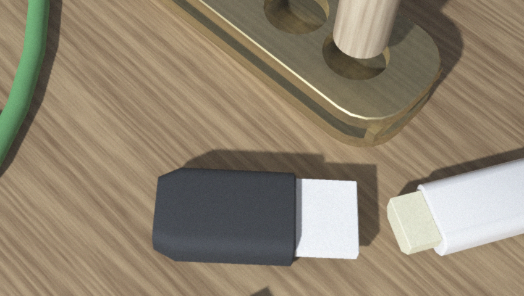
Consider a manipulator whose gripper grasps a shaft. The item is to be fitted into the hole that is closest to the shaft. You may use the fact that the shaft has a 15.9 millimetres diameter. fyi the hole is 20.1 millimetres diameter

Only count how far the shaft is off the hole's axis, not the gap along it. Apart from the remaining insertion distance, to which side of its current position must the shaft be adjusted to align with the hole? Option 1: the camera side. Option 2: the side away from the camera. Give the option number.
2
